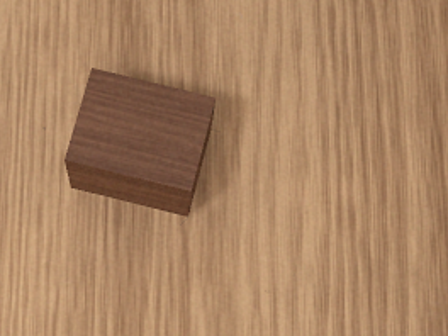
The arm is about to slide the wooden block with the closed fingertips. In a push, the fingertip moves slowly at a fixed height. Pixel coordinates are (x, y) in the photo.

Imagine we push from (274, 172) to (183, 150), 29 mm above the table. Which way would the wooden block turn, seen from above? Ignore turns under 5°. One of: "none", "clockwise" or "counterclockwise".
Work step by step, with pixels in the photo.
In the photo, it goes mostly left.
The center of mass is at (141, 144). Projected to the push's height, it's at (141, 139).
The push's line passes through the center of mass.
Pushing left, through the center of mass, slides it with almost no turn.
Answer: none
